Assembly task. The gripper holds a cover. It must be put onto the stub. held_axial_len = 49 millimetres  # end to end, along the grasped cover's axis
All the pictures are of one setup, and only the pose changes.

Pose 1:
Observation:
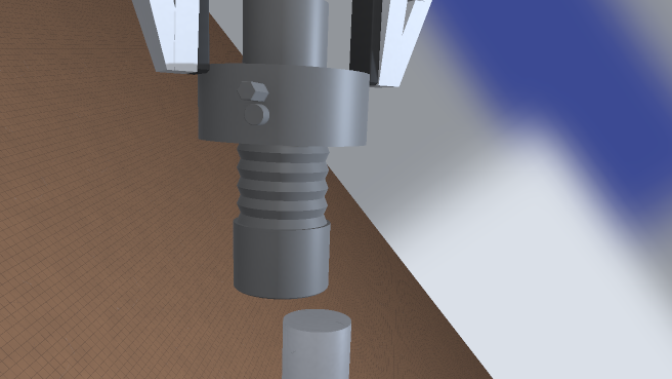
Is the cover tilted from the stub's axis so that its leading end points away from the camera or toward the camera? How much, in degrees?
0.0°

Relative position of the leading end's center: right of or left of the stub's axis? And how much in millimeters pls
left, 6.5 mm
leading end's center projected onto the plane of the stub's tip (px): (280, 294)
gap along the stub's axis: 1.8 mm

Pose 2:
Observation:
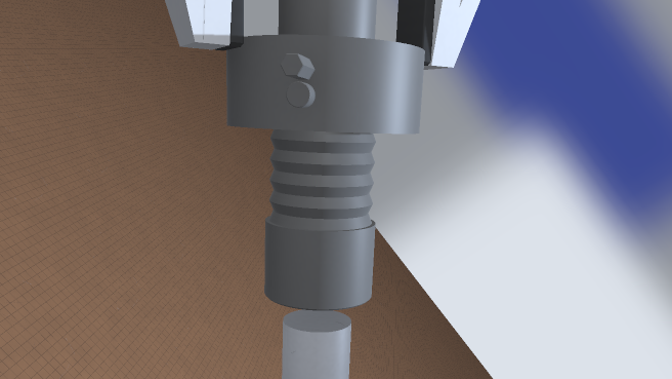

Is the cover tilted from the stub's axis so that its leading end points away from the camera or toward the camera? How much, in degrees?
0.0°

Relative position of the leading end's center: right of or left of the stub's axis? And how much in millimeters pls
0.0 mm
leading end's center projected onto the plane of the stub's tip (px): (317, 320)
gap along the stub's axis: 4.5 mm

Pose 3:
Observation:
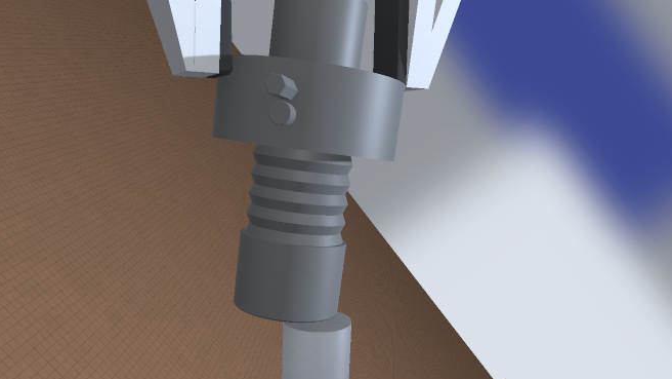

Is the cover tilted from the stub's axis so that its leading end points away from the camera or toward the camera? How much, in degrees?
toward, 2.6°

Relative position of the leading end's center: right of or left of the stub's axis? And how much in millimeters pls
left, 5.3 mm
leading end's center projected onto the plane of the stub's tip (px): (285, 314)
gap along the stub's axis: 1.3 mm

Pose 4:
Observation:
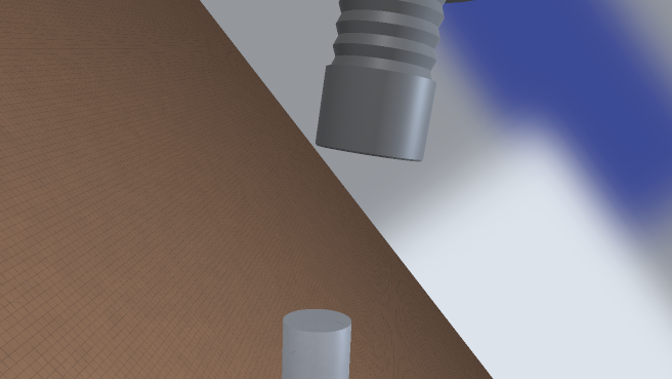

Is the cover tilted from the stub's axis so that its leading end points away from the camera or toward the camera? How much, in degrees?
toward, 1.0°

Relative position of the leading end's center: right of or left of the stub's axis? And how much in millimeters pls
right, 7.2 mm
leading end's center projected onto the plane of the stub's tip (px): (360, 314)
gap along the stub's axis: 27.2 mm

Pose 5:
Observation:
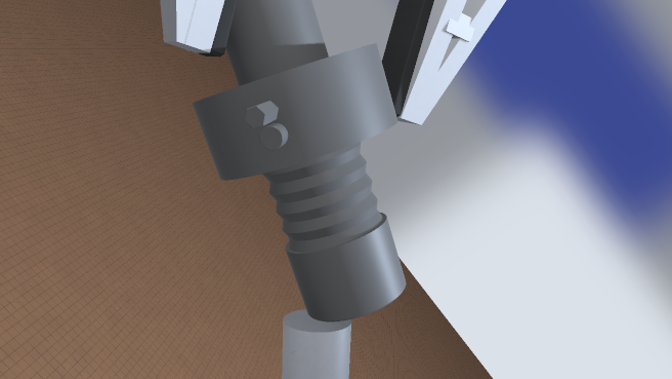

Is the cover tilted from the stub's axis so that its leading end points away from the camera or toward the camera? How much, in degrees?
away, 4.5°

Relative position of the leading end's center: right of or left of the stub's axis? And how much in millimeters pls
right, 6.4 mm
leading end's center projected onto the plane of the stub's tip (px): (355, 314)
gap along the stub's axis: 3.0 mm

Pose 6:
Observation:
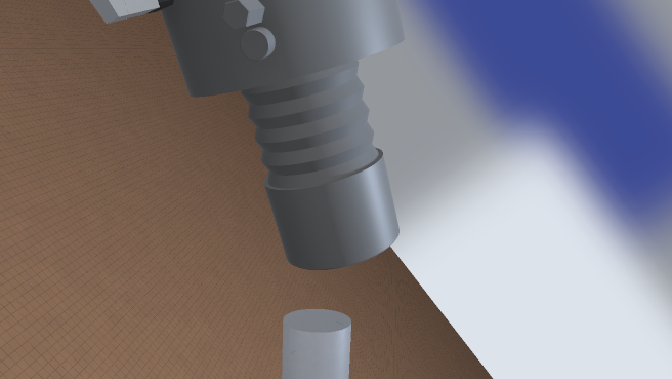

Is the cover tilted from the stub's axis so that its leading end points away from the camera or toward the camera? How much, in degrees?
away, 10.7°

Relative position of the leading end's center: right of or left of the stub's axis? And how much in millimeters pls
right, 3.6 mm
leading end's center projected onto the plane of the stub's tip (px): (339, 332)
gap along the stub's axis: 14.2 mm

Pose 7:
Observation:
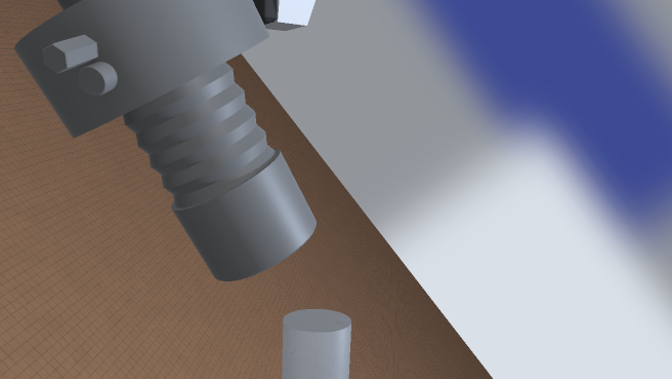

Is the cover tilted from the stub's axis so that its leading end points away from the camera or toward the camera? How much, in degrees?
away, 10.0°

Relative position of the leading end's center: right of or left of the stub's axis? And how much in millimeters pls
left, 8.4 mm
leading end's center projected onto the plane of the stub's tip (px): (264, 329)
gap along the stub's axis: 13.0 mm
